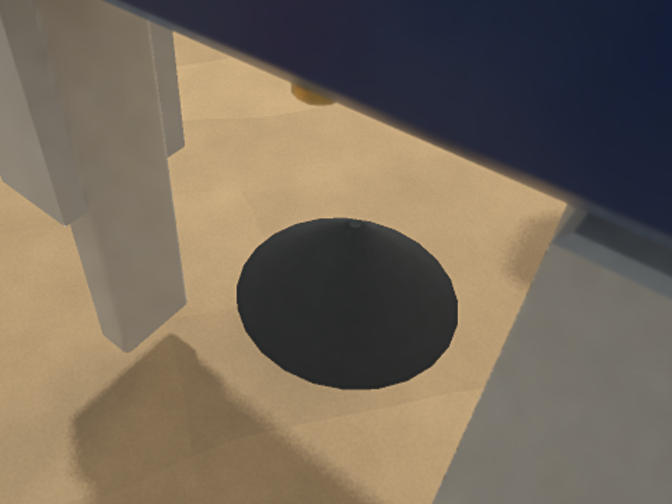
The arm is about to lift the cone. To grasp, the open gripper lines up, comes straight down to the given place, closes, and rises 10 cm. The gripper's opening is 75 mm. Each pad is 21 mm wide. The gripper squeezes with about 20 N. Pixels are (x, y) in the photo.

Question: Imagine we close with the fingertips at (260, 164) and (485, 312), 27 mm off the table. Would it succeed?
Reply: No
